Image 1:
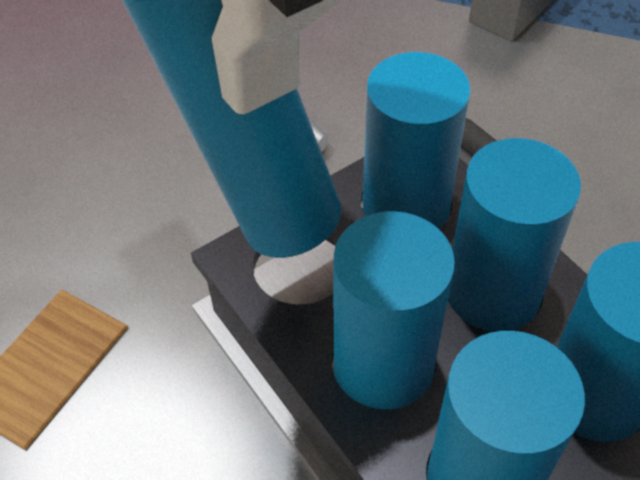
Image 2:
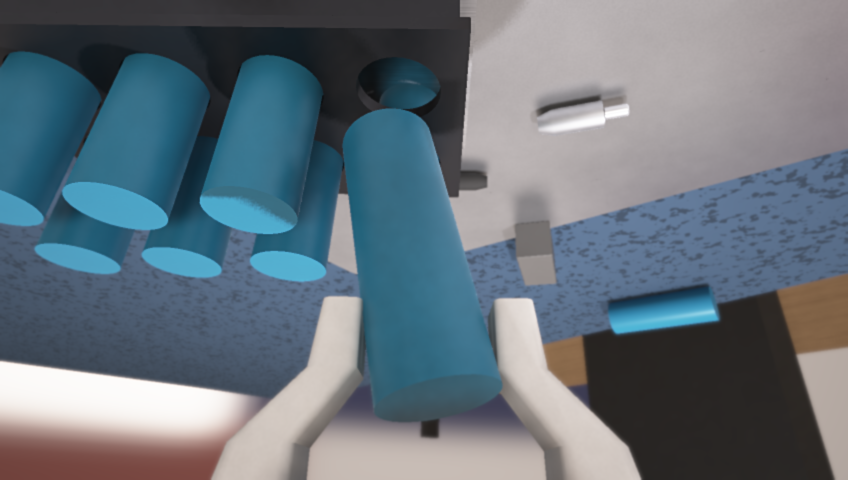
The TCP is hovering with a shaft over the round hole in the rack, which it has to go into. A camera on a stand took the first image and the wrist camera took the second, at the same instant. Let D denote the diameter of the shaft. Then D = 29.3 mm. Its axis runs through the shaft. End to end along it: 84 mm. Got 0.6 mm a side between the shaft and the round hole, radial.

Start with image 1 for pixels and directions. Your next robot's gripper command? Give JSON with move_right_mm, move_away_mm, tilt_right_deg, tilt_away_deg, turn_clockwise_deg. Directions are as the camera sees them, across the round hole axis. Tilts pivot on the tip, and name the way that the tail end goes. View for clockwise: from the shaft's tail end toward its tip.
{"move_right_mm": 1.5, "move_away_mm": 2.6, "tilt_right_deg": 15, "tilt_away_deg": -7, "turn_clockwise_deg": 0}
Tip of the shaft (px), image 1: (292, 218)
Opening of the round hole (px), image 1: (300, 263)
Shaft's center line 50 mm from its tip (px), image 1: (232, 84)
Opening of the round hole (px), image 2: (398, 91)
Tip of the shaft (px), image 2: (387, 145)
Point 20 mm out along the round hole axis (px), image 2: (394, 135)
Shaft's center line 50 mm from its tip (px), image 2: (413, 272)
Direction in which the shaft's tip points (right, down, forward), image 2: [-0.18, -0.79, 0.58]
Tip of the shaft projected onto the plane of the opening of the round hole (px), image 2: (393, 85)
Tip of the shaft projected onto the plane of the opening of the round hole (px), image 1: (296, 270)

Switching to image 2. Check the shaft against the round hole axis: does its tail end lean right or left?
Right

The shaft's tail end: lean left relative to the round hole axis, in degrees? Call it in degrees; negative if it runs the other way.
-12.0
